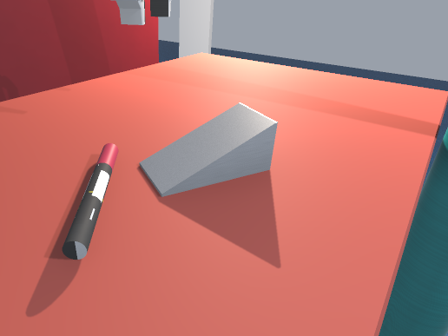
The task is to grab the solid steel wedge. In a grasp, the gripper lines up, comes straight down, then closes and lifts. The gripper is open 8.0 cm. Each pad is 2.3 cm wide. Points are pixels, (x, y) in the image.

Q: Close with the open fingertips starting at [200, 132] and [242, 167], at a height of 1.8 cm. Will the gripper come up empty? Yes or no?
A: No
